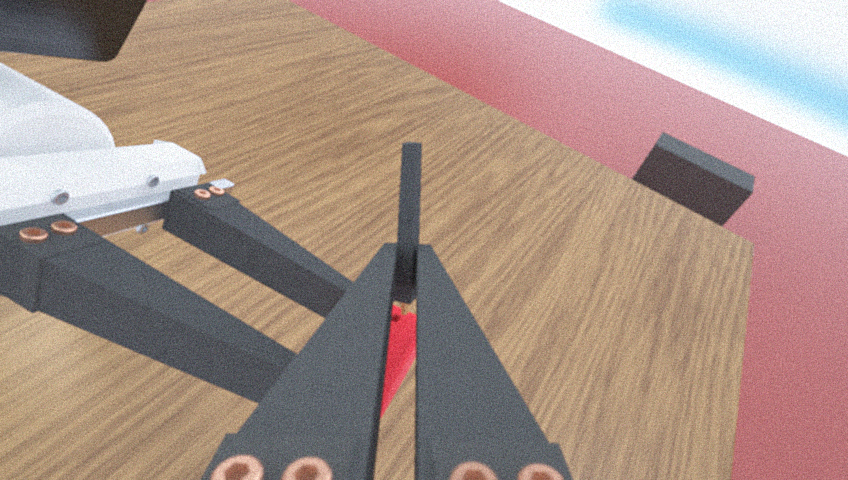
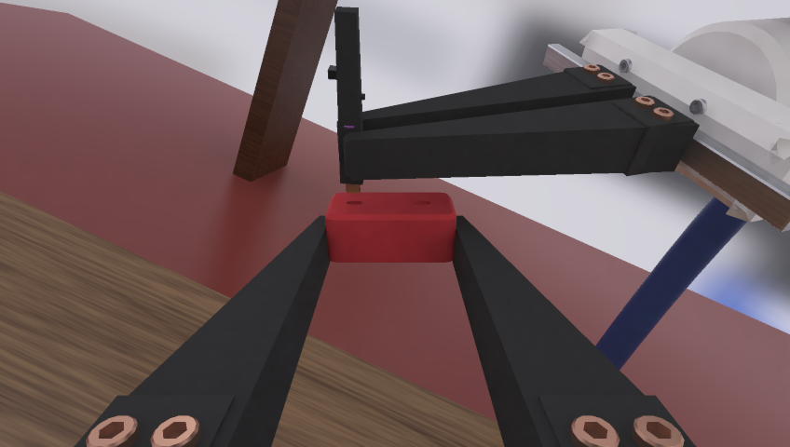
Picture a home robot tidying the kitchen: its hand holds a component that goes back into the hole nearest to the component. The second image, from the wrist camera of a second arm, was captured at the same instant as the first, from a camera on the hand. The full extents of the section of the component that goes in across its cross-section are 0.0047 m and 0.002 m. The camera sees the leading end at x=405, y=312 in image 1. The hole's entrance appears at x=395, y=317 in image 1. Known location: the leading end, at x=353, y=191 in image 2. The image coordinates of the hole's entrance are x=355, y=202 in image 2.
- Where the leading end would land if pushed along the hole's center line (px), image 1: x=402, y=319
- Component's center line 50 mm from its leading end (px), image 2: x=347, y=27

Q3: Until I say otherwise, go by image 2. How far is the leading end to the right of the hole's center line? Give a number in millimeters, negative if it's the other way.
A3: -0.5

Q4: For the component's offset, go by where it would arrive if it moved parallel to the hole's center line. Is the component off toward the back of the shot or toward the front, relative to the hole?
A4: Toward the back

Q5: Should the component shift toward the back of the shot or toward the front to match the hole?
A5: Toward the front

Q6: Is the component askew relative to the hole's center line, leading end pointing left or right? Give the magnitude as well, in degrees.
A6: 0°

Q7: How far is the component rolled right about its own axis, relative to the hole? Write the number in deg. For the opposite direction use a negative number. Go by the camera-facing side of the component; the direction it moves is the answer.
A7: -3

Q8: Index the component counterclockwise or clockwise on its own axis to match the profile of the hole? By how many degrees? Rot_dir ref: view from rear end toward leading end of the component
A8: Counterclockwise, 3°
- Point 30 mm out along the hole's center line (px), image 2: x=350, y=106
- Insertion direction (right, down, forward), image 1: [-0.32, 0.89, 0.34]

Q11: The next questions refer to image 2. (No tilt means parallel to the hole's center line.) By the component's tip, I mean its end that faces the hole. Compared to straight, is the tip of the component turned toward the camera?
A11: No

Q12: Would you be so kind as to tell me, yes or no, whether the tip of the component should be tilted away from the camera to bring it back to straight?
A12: No

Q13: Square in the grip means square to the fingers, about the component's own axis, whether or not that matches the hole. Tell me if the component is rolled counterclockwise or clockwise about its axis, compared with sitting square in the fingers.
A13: Clockwise
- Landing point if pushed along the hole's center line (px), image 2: x=353, y=199
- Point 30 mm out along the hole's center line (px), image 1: x=424, y=235
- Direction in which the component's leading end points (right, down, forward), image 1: [-0.05, 0.95, 0.32]
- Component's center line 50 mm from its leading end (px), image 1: x=411, y=157

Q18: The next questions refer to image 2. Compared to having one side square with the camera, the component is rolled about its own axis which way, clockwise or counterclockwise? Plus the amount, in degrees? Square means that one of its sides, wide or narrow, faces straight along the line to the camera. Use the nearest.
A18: Unclear from this view: somewhere between 37° clockwise and 5° clockwise. I'd look again from closer, or from another side.
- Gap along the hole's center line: 3.0 mm
